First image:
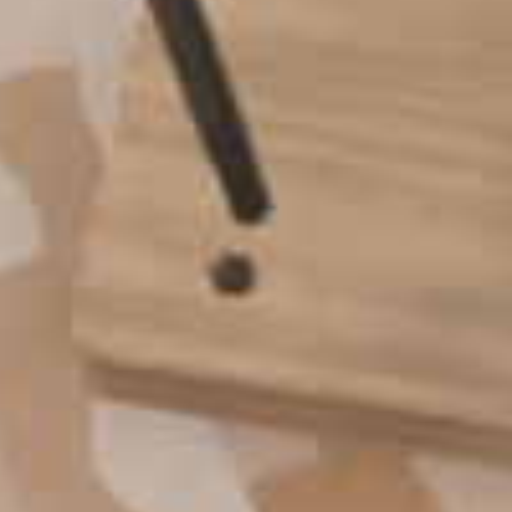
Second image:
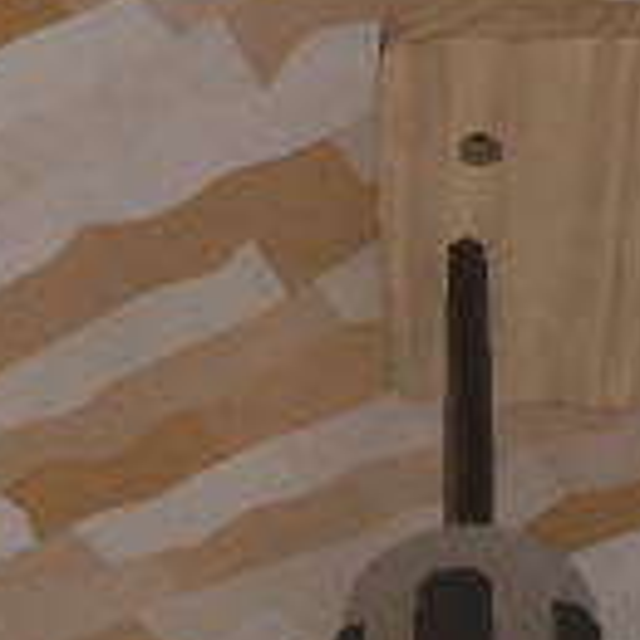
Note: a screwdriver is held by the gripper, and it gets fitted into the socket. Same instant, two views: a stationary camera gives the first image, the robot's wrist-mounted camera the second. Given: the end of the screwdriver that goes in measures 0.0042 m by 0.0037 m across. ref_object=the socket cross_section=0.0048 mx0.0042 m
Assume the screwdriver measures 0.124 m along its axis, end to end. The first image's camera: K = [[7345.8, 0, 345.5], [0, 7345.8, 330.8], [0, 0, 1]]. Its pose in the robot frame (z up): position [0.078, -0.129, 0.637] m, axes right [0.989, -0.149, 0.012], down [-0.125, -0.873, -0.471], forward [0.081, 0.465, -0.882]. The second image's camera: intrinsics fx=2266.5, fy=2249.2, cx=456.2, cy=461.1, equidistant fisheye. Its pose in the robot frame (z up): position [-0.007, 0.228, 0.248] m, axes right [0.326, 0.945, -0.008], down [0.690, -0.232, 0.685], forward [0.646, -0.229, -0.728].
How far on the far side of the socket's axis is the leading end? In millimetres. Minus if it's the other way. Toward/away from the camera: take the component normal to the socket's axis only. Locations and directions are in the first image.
-1.5
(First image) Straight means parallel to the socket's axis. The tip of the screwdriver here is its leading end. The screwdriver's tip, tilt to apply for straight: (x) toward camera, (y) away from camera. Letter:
y
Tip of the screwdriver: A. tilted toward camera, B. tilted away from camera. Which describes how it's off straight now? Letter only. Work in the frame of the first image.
A
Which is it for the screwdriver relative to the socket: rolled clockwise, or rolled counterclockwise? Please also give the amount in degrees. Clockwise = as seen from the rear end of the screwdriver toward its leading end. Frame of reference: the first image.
Can't tell exactly from this view: somewhere between 23° clockwise and 6° counterclockwise. I'd look again from closer, or from another side.
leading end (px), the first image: (251, 208)
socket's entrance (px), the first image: (234, 274)
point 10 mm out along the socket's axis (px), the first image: (234, 221)
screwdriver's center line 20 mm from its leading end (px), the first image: (206, 88)
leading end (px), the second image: (467, 253)
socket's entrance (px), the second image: (479, 151)
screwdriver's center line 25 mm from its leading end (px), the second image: (468, 377)
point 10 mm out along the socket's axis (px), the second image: (479, 208)
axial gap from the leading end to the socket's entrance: 15.1 mm
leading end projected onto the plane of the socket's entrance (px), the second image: (467, 165)
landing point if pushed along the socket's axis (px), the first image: (251, 289)
